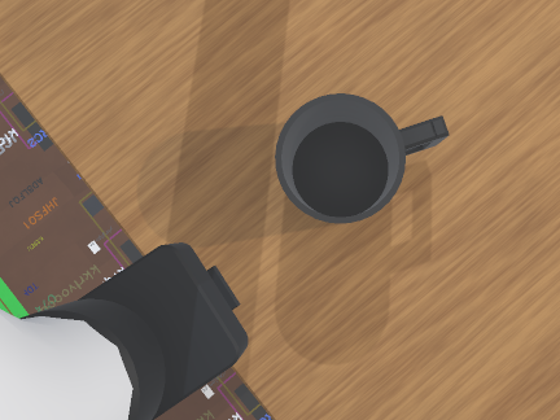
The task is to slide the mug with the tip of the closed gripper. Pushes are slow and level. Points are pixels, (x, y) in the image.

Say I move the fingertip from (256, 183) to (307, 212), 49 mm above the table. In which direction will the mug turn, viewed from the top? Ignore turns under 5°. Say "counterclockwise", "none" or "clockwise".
counterclockwise
